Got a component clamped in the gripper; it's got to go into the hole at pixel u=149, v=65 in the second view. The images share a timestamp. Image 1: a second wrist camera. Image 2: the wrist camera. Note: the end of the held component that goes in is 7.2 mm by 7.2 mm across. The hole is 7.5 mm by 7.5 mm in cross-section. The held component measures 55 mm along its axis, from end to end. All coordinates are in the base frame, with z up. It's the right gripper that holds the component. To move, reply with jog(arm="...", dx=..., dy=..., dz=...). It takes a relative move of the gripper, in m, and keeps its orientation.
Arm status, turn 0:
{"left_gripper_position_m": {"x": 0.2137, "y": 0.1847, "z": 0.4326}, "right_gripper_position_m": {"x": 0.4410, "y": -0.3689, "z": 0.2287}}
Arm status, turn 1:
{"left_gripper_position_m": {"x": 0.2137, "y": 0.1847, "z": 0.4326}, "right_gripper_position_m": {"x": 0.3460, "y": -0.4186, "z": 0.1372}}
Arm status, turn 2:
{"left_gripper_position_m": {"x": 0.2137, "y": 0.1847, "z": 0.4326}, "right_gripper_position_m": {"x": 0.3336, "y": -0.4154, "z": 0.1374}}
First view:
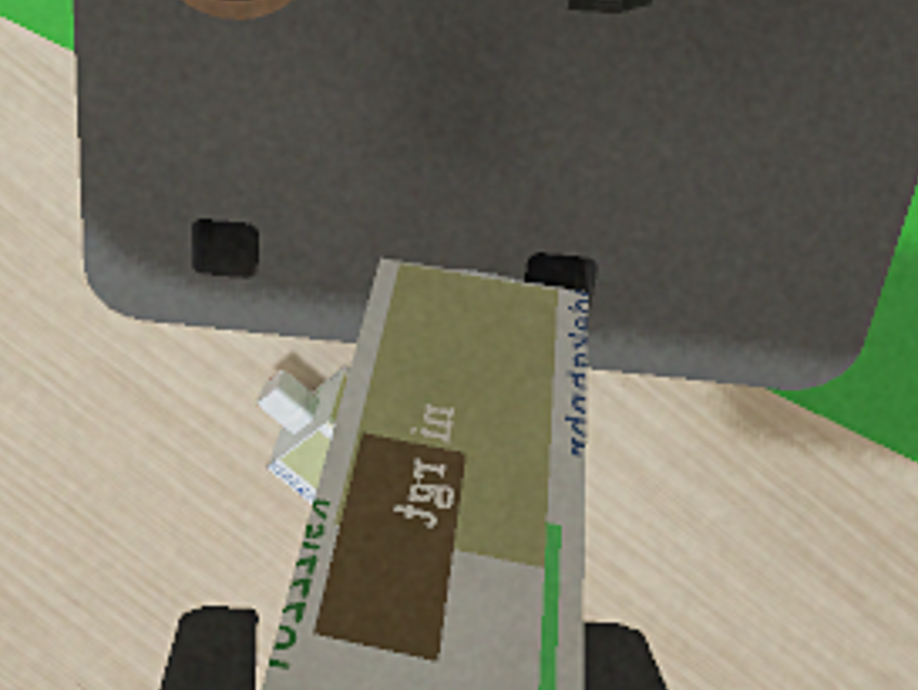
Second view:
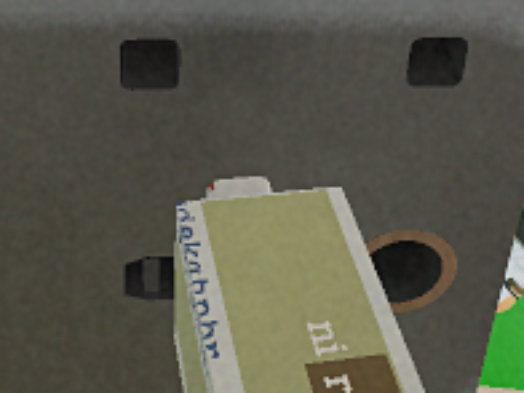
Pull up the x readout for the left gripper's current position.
0.2137
